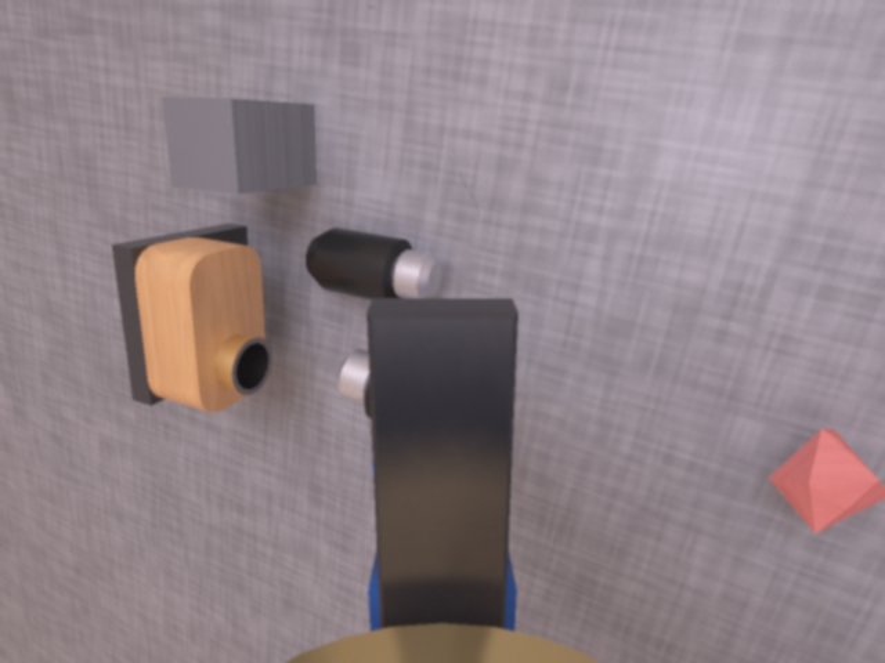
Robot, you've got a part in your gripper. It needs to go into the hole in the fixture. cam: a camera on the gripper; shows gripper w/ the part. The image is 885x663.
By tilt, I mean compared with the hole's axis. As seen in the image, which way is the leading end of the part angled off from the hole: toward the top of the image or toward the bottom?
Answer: top
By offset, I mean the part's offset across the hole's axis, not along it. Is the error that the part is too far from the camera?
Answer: No
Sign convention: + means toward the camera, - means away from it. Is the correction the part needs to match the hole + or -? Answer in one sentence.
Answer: The correction is -.
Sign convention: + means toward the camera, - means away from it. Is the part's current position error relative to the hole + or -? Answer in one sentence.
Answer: The error is +.
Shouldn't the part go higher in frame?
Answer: No
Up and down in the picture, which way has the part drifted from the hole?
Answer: Up
